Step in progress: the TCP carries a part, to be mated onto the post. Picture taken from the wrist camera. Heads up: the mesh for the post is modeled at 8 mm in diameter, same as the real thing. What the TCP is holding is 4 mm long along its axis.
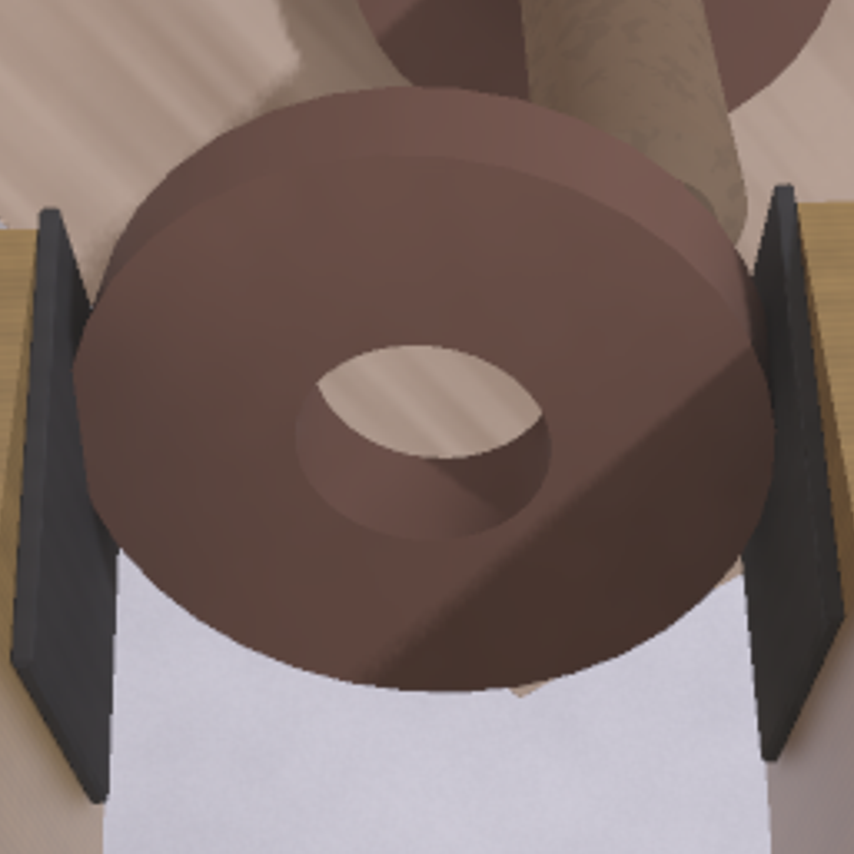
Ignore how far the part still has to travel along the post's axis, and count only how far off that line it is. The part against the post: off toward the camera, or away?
toward the camera

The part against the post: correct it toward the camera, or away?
away

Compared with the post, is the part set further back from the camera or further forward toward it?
Further forward

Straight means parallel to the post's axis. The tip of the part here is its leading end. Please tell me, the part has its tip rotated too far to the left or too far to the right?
Too far to the right.

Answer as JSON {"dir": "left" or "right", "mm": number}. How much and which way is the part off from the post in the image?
{"dir": "left", "mm": 8.2}

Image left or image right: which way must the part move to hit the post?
Image right

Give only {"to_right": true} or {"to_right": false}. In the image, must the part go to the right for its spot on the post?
{"to_right": true}
